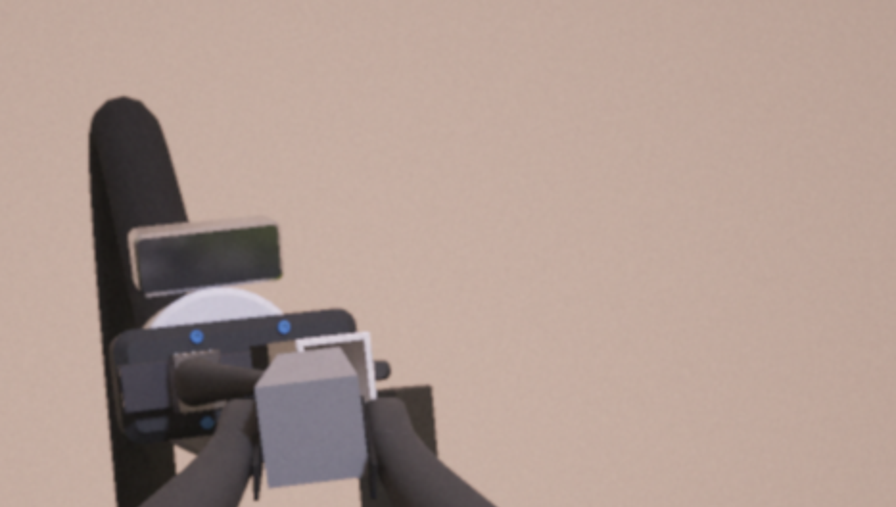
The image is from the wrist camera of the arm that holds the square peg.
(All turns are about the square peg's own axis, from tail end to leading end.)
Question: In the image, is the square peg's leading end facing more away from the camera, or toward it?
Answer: Away
